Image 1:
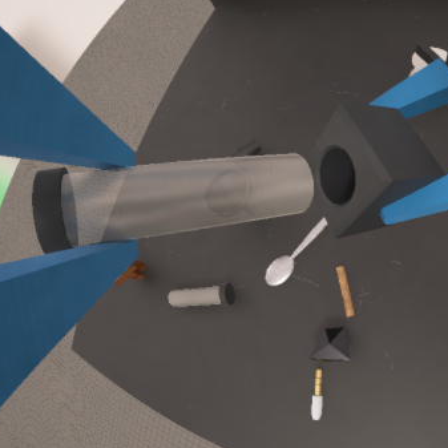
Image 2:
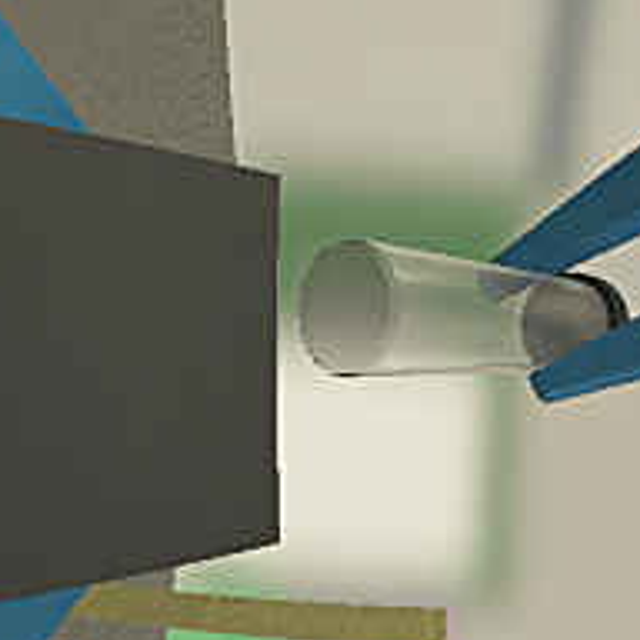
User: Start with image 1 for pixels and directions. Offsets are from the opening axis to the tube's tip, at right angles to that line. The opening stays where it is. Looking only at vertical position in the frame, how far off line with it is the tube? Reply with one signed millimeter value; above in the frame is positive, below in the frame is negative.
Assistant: -1 mm
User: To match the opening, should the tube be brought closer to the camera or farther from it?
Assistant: Farther
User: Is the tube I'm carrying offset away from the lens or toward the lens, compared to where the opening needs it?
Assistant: It's offset toward the lens.
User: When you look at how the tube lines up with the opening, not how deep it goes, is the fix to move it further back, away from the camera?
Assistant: Yes
